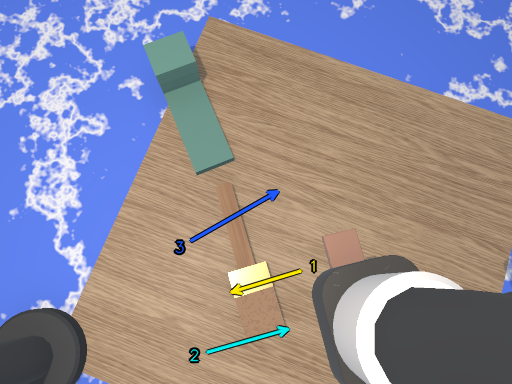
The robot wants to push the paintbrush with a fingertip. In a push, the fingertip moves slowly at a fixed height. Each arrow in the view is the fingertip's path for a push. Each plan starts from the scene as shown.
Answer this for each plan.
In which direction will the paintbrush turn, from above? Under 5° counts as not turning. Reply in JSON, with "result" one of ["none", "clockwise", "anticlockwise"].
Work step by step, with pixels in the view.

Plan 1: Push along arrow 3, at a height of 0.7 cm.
Center of mass: (247, 269)
Path: (191, 240) to (276, 191)
Looking along the push, its line passes 5.6 cm left of the center of mass.
Pushing on the left turns it clockwise.
Answer: {"result": "clockwise"}

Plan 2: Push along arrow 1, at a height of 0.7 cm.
Center of mass: (247, 269)
Path: (300, 271) to (232, 291)
Looking along the push, its line passes 1.7 cm left of the center of mass.
Pushing on the left turns it clockwise.
Answer: {"result": "clockwise"}
